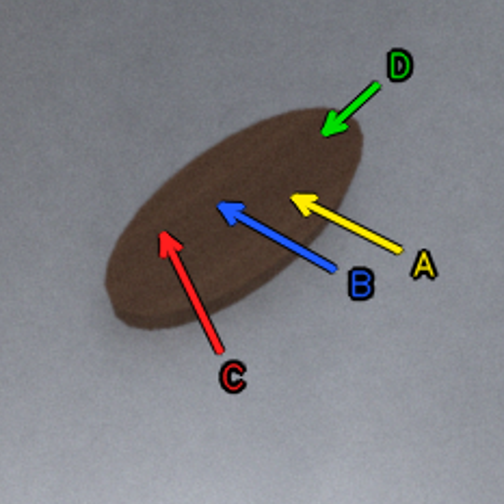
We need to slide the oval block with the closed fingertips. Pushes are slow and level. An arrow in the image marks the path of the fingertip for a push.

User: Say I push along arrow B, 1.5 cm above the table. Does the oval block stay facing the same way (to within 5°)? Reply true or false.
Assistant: false
